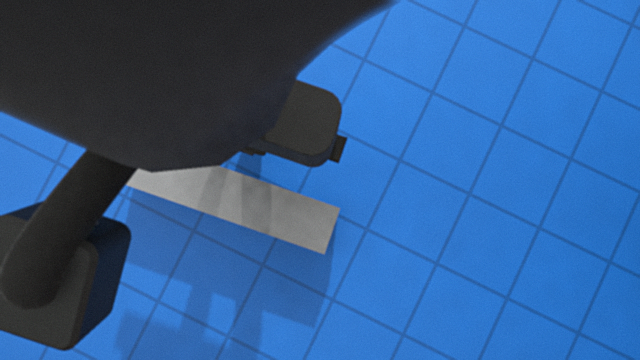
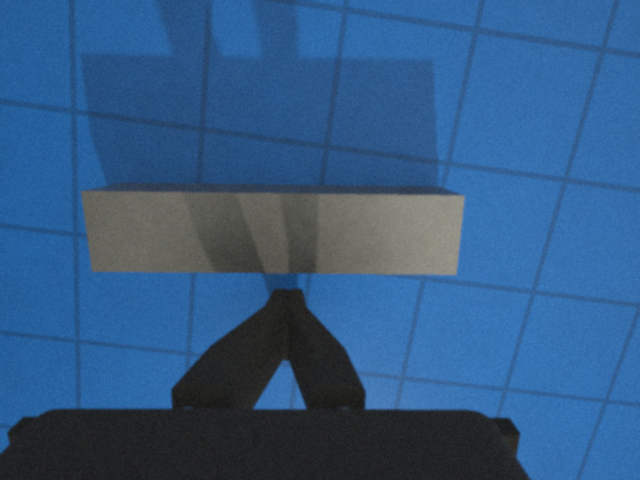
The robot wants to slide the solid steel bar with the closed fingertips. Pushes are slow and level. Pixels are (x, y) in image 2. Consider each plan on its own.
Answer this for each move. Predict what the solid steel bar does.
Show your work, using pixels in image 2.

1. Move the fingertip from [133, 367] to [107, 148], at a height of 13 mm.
Center of mass: [278, 225]
Looking along the push, its line passes 60 mm left of the center of mass.
Pushing on the left turns it clockwise.
Answer: It slides, and turns clockwise by about 35° (seen from above).

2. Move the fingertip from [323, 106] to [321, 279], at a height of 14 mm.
Center of mass: [278, 225]
Looking along the push, its line passes 16 mm left of the center of mass.
Pushing on the left turns it clockwise.
Answer: It slides, and turns clockwise by about 40° (seen from above).

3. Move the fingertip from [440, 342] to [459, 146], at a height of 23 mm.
Center of mass: [278, 225]
Looking along the push, its line passes 61 mm right of the center of mass.
Pushing on the right turns it counterclockwise.
Answer: It slides, and turns counterclockwise by about 35° (seen from above).

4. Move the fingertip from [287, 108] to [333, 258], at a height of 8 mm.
Center of mass: [278, 225]
Looking along the push, its line passes 16 mm left of the center of mass.
Pushing on the left turns it clockwise.
Answer: It slides, and turns clockwise by about 30° (seen from above).

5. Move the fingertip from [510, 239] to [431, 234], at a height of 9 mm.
Center of mass: [278, 225]
The line of the push goes through the center of mass.
That leaves almost no lever to turn it.
Answer: It slides along with almost no turn.

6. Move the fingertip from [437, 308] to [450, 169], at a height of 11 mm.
Center of mass: [278, 225]
Looking along the push, its line passes 63 mm right of the center of mass.
Pushing on the right turns it counterclockwise.
Answer: It slides, and turns counterclockwise by about 30° (seen from above).
